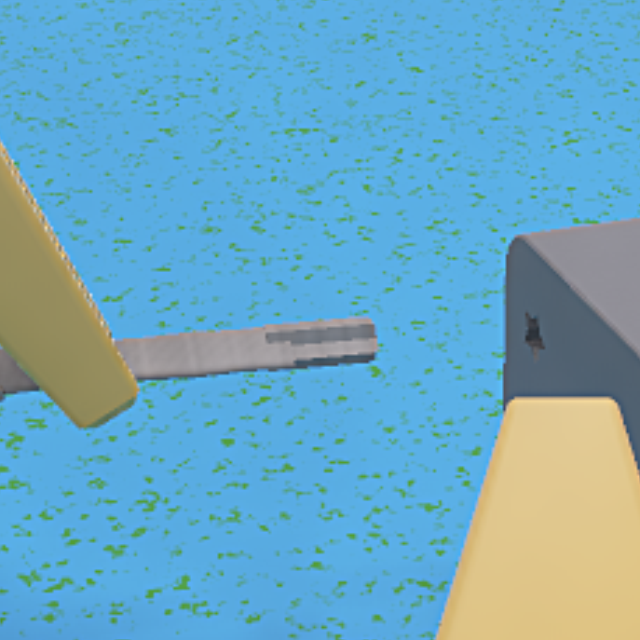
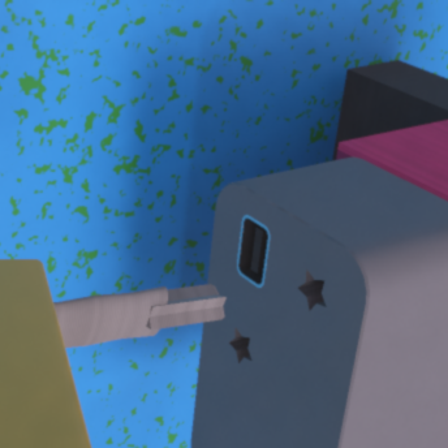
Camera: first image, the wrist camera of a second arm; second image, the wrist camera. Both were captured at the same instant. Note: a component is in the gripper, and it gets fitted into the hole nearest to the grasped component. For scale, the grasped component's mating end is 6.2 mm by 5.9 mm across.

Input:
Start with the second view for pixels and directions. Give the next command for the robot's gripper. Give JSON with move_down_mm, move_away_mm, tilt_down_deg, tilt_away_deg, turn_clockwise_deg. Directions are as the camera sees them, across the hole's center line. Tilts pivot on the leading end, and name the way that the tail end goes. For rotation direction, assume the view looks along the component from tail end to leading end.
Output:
{"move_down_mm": 2.2, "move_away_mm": 3.3, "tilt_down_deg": 5, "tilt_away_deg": 5, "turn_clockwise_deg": -8}
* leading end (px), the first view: (374, 338)
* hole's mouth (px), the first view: (533, 335)
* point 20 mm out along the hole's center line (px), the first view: (395, 358)
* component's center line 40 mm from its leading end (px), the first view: (68, 365)
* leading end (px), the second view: (217, 303)
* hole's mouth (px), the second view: (312, 291)
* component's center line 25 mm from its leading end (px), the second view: (85, 321)
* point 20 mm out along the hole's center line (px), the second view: (217, 316)
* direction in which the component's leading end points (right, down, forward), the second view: [0.89, -0.12, 0.44]
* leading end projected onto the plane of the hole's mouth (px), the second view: (321, 275)
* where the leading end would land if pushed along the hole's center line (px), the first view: (523, 315)
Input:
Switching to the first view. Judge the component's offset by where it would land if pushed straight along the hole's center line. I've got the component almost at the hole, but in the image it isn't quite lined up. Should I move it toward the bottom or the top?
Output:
bottom
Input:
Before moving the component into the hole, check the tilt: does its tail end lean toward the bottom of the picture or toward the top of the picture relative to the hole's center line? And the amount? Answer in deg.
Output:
up, 4°
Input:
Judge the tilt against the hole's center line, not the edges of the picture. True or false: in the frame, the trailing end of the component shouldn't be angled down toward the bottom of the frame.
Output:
False
